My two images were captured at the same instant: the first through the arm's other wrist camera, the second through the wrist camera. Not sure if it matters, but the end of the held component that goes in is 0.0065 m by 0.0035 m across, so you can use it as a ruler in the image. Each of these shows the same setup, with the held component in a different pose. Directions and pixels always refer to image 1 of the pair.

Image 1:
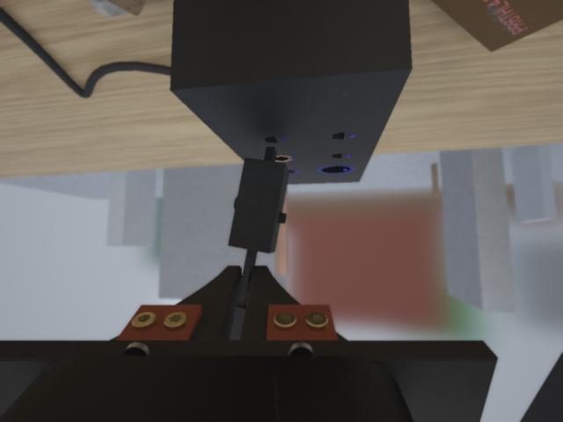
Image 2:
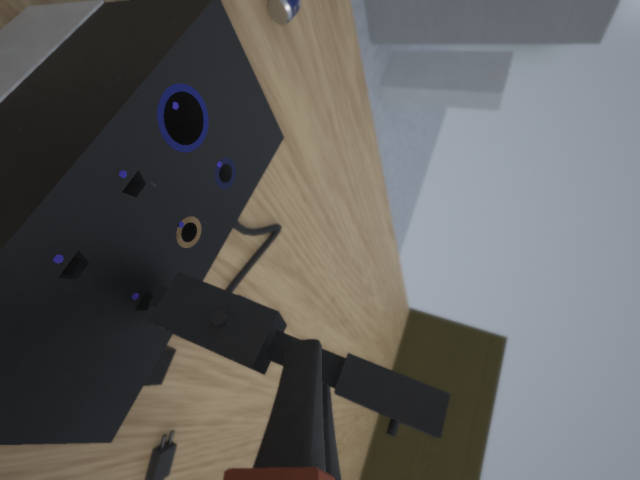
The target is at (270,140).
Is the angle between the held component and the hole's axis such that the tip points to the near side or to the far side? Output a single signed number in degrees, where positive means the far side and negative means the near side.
-2
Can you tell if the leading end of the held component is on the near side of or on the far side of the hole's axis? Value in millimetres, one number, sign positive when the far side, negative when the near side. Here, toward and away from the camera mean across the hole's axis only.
2.7
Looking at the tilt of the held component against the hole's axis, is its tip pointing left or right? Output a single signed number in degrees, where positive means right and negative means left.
10
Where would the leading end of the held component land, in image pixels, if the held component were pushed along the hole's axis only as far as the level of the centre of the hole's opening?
(271,142)
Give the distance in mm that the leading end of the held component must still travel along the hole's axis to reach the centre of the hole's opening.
2.5 mm

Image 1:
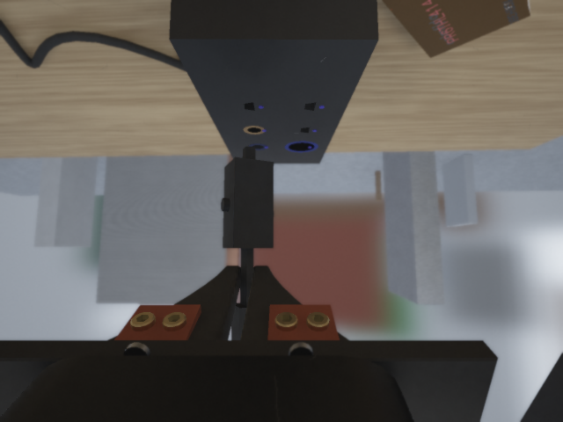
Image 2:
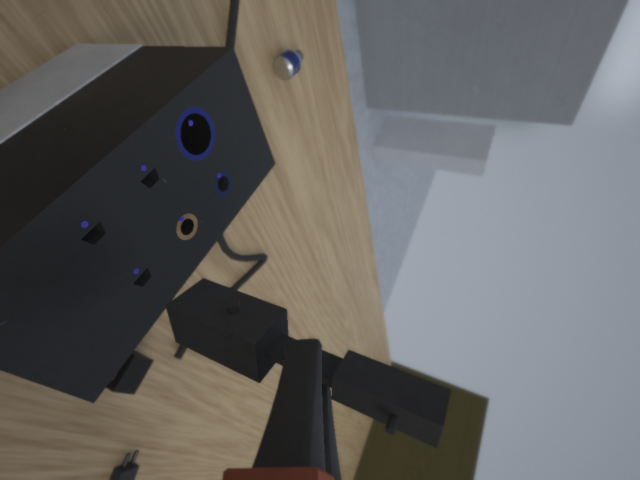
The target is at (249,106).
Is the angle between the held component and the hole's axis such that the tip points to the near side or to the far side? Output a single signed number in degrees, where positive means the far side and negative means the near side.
0
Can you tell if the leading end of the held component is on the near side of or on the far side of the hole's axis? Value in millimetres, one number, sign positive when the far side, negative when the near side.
-3.7
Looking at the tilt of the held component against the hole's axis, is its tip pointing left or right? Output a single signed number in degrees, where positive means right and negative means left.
0
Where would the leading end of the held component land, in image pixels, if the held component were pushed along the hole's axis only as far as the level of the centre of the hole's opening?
(249,102)
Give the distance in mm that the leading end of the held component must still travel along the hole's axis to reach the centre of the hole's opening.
19.1 mm

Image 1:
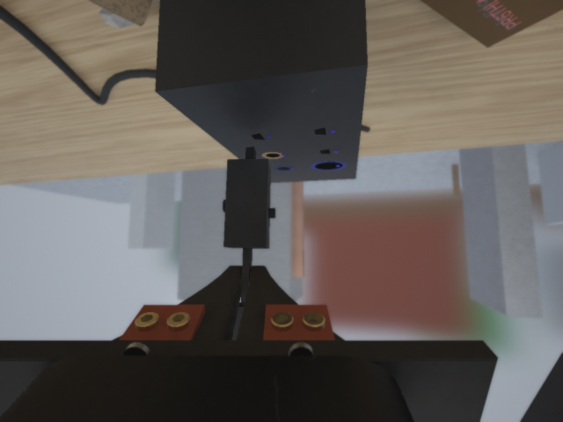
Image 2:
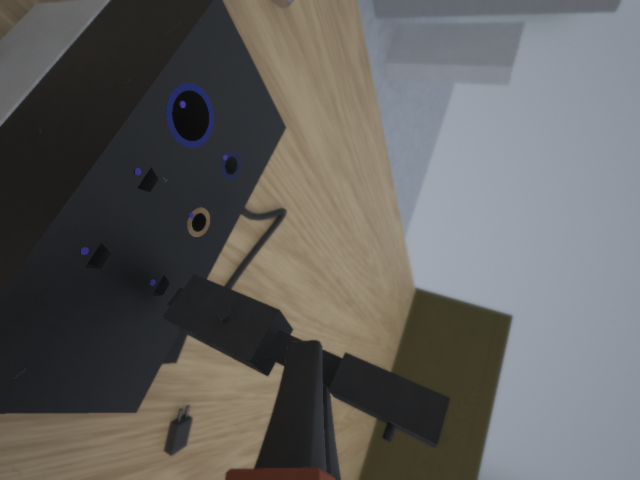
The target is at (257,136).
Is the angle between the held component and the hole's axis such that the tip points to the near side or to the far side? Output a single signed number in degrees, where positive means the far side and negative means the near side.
2
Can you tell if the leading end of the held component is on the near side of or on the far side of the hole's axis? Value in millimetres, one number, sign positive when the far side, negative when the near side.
-0.7
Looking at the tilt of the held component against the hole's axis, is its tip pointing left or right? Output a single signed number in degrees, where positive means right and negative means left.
1
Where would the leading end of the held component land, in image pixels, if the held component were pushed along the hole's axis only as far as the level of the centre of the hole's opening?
(251,136)
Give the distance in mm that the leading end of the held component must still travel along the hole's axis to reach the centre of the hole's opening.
5.5 mm

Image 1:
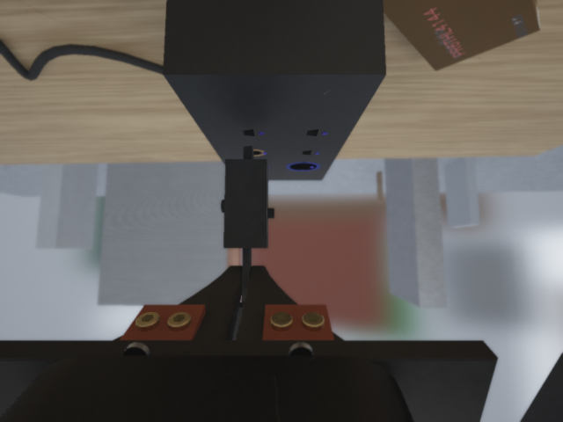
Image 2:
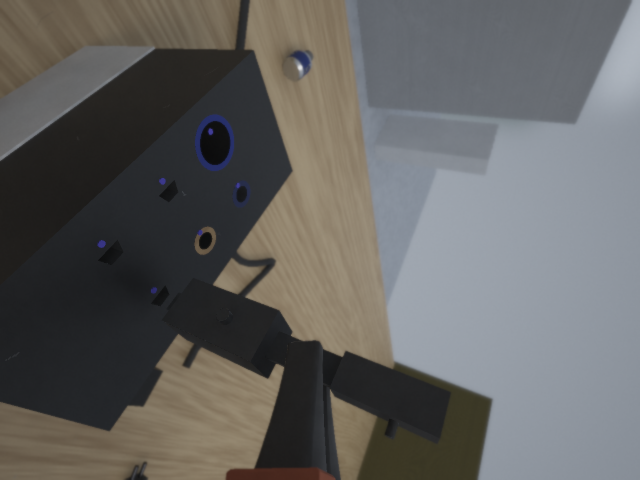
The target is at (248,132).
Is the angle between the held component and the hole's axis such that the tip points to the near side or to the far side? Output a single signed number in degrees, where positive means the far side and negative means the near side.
0
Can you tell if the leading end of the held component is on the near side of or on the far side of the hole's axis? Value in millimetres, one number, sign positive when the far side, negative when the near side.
0.0
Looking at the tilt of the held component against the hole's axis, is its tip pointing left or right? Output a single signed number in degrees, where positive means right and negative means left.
0
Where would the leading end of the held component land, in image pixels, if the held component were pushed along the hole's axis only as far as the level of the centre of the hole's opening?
(248,132)
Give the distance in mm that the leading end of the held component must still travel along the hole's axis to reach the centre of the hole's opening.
6.3 mm

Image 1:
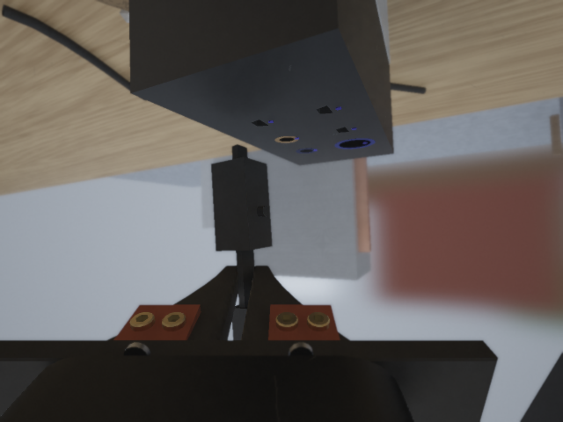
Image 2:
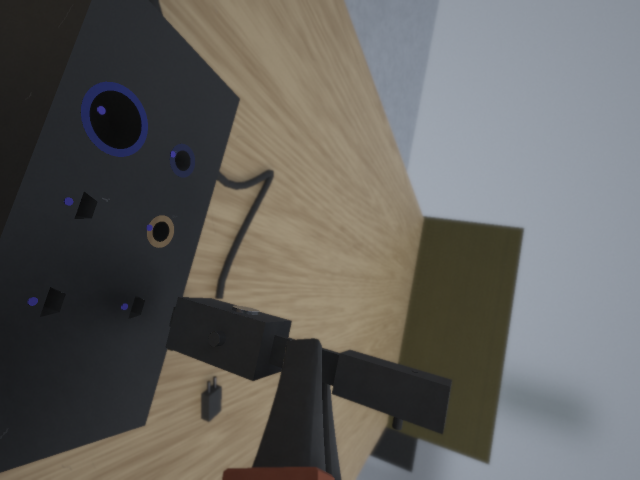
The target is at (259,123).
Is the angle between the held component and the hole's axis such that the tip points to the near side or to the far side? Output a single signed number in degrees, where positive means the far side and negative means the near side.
1
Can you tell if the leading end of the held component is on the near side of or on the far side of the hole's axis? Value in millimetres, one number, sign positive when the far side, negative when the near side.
3.9
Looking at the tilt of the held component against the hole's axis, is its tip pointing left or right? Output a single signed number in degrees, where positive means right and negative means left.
-2
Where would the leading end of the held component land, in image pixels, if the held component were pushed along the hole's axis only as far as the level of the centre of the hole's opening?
(238,127)
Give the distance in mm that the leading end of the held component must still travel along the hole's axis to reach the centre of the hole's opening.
7.6 mm
